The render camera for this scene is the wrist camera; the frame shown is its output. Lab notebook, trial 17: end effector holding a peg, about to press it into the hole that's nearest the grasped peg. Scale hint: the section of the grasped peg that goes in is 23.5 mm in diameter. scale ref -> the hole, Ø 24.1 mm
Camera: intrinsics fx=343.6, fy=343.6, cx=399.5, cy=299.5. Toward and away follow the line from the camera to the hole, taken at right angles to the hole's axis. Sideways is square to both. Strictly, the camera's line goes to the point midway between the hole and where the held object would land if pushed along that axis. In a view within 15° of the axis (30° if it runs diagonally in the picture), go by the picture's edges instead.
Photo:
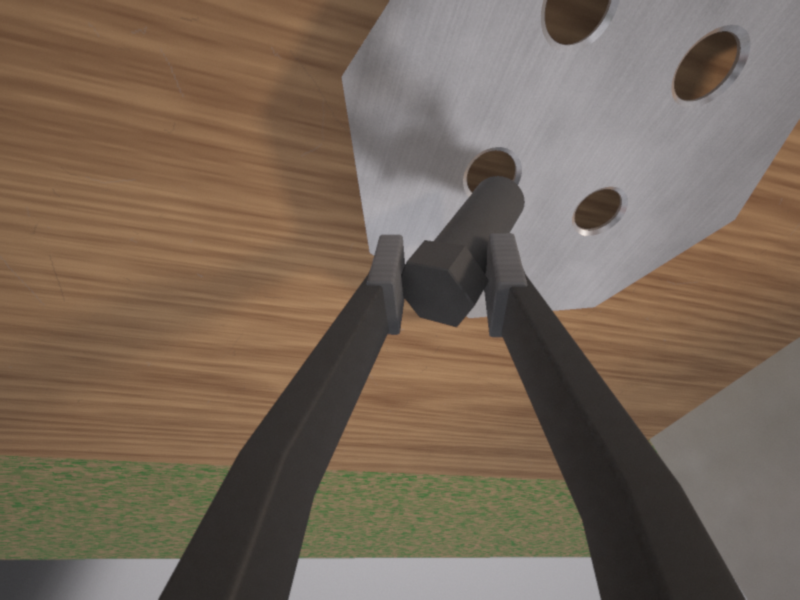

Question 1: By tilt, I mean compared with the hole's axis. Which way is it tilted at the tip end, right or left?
right

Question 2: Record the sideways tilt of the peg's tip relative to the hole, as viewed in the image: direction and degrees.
Right, 29°

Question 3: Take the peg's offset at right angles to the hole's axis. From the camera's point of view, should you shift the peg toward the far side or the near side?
The near side

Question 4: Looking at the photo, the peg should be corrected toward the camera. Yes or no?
Yes

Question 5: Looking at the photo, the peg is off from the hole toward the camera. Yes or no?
No

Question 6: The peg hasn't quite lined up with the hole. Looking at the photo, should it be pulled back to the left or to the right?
It should be pulled back to the right.
